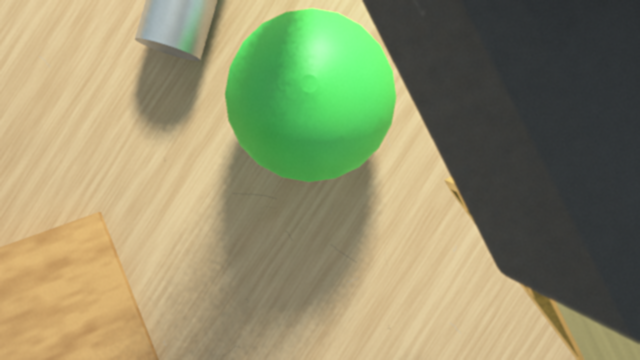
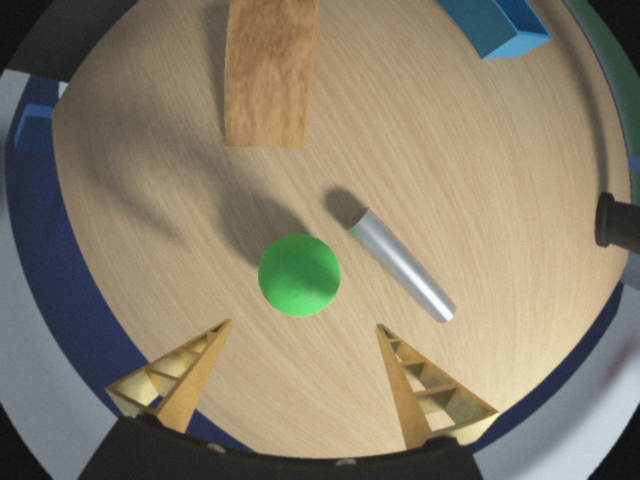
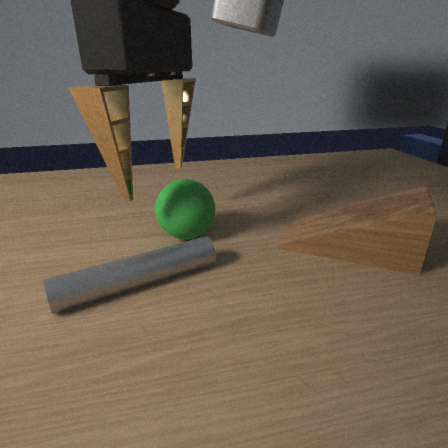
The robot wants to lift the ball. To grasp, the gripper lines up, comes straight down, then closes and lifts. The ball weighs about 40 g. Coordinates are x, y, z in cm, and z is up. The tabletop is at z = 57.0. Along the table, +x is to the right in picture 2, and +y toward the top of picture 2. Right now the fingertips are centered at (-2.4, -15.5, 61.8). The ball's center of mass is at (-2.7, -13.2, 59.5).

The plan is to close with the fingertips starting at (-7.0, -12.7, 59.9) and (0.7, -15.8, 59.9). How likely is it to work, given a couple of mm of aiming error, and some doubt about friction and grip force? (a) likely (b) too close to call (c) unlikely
b
